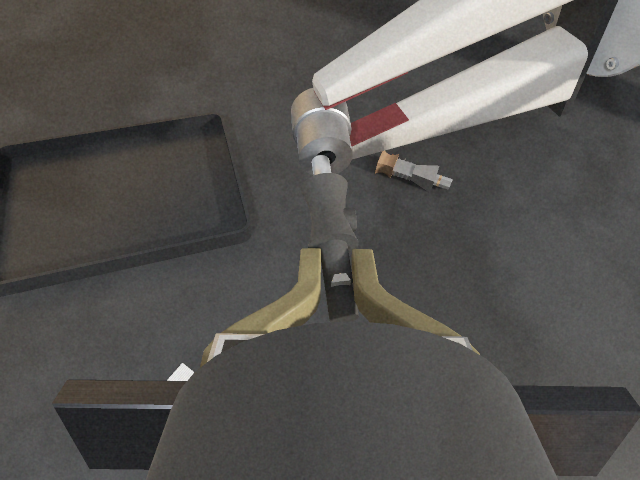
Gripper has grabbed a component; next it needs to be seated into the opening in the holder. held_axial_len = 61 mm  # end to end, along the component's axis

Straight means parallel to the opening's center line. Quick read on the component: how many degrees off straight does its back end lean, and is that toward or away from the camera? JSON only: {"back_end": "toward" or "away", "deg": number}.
{"back_end": "away", "deg": 4}

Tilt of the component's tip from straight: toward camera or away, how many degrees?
Toward, 4°

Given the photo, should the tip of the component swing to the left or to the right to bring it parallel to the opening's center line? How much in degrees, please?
1° right

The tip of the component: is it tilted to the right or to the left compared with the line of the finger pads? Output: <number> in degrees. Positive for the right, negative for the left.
-7

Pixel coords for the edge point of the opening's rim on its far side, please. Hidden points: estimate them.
x=326, y=165

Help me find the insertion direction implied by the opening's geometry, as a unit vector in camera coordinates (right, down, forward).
[-0.09, -0.83, 0.55]

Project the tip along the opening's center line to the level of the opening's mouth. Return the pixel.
x=320, y=159

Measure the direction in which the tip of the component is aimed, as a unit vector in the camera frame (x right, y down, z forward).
[-0.11, -0.86, 0.49]

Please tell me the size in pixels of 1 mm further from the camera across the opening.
1.9

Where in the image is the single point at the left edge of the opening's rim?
x=315, y=159

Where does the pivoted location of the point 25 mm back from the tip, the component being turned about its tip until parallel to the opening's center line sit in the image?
x=327, y=213

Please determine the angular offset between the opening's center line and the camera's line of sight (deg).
45

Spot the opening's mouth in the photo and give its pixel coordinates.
x=325, y=157

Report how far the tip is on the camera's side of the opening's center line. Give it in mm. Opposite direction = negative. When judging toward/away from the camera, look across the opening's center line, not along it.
-0.2

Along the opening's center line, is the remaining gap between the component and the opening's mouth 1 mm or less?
Yes

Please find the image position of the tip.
x=320, y=160

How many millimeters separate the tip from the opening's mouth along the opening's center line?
0.9 mm
